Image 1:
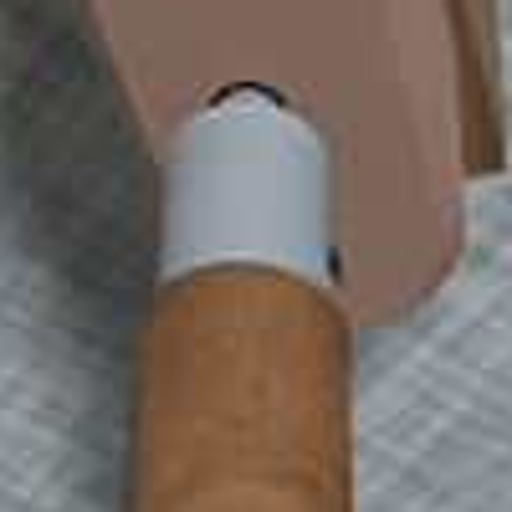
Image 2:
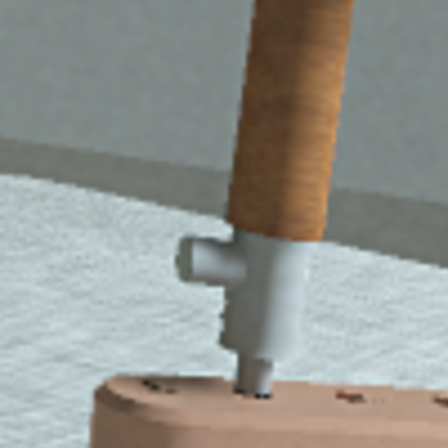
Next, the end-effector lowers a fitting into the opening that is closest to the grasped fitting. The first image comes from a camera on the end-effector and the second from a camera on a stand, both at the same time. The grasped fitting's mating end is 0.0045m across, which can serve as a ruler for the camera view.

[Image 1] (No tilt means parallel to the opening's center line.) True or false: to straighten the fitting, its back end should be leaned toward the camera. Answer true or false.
false
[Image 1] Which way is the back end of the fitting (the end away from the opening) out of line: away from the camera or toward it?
Toward it
